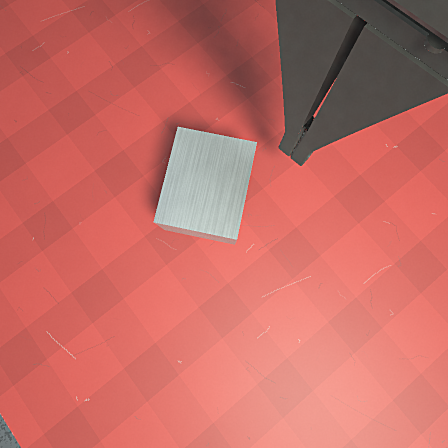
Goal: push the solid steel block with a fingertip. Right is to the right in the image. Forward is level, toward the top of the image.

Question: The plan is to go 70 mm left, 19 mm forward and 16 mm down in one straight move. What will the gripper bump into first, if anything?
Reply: The solid steel block
